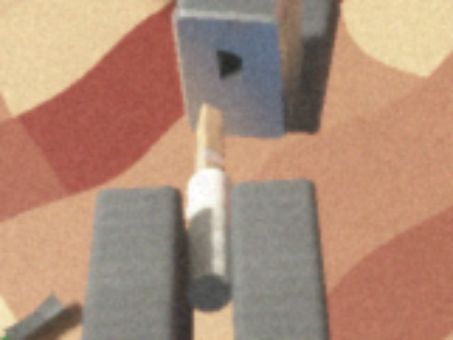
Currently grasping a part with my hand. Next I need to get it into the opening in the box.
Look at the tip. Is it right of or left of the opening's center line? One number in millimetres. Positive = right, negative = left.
-0.8
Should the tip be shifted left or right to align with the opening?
right
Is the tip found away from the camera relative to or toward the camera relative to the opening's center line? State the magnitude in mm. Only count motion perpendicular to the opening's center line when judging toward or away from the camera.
0.8 mm away
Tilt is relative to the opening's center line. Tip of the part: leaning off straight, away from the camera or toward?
Away
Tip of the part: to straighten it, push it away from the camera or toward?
Toward
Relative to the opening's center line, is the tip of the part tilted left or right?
left
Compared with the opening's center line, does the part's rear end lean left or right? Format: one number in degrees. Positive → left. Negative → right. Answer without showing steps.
-9
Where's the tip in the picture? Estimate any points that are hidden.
[210, 120]
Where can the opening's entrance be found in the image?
[230, 65]
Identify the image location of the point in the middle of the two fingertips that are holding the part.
[211, 243]
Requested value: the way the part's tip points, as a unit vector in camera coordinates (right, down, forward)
[-0.06, -0.68, 0.73]
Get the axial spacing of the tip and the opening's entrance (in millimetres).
12.0
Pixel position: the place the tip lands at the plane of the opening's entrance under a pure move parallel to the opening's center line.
[224, 68]
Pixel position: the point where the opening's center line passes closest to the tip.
[216, 118]
